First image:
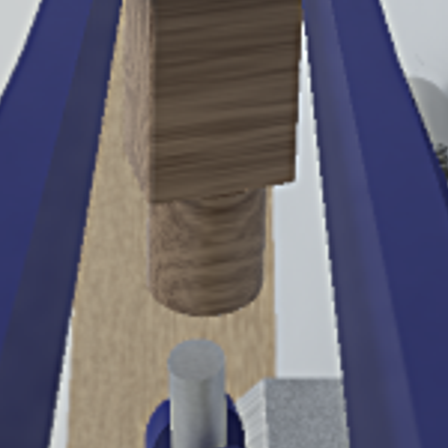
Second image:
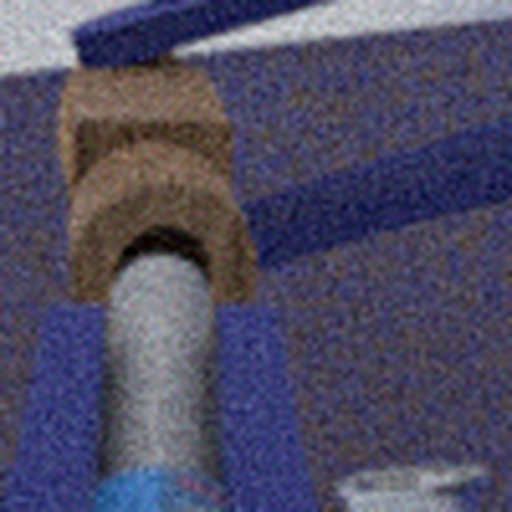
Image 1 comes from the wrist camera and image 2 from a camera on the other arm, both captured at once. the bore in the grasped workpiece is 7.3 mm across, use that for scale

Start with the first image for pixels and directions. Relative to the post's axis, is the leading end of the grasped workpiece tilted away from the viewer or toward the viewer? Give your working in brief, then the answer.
If it were straight, the grasped workpiece would be seen about 50° from end-on
It's seen about 54° from end-on
Its tail end leans 54 - 50 = 4° away from the viewer, so its leading end points toward the viewer
Final answer: Toward

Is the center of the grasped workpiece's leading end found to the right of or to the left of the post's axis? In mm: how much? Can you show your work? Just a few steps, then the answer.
Leading end at (205, 280), post at (196, 359)
Gap along the axis ≈ 11.6 mm
Pushed straight on, it lands at (207, 357)
Its miss has a component of 11.7 px to the right
Scale that way ≈ 8.17 px/mm
Offset = 11.7 / 8.17 = 1.4 mm
Final answer: Right, 1.4 mm

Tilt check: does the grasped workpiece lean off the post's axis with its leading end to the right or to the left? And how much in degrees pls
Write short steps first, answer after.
Leading end at (205, 280)
30 mm back along its center line: (211, 53)
If it were straight, that would be at (196, 63)
The difference has a component of 15.0 px to the right
At about 8.87 px/mm, that's 15.0 / 8.87 = 1.7 mm
Its tail end leans asin(1.7 / 30) = 3° that way, so its leading end points to the left
Final answer: Left, 3°
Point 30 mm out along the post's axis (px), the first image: (187, 152)
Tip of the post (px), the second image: (161, 304)
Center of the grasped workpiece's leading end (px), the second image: (164, 272)
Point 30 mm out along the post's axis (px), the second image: (161, 187)
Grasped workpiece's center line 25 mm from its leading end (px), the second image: (148, 203)
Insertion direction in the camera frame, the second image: [0.02, 0.30, -0.95]
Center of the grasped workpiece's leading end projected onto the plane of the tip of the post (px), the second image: (164, 323)

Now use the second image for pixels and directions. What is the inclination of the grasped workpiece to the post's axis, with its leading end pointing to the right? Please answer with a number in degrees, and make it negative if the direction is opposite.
+3

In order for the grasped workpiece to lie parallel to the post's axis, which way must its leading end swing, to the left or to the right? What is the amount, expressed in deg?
Left, 3°
